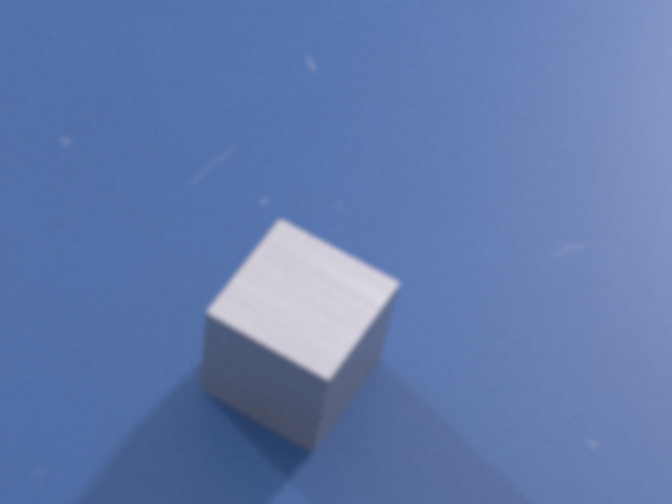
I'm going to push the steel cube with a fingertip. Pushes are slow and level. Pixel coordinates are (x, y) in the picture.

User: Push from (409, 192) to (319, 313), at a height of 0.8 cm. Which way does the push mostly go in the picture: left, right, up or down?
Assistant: down

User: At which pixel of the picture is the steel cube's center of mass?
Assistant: (296, 336)

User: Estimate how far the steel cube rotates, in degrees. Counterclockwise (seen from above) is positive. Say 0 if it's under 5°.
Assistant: 0
